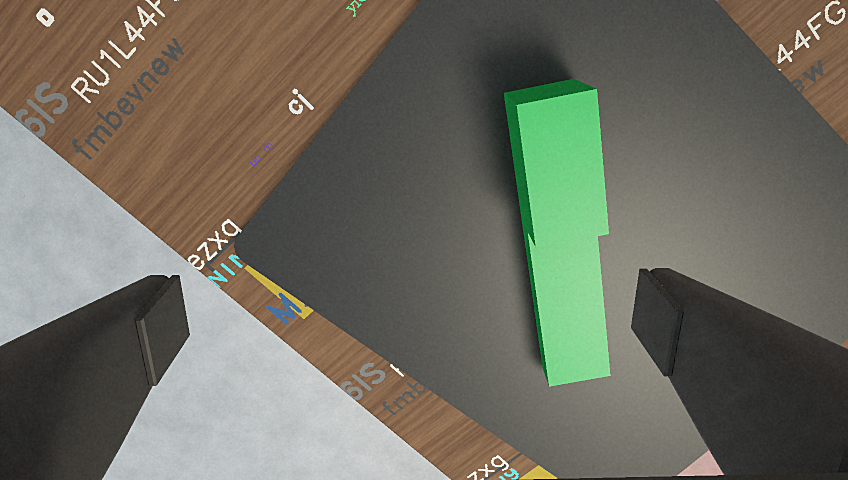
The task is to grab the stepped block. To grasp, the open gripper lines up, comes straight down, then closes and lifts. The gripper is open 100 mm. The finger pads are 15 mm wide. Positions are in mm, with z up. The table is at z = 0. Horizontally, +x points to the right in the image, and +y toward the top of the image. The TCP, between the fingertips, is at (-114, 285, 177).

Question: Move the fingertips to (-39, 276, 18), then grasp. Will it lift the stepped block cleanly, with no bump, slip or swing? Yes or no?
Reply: Yes
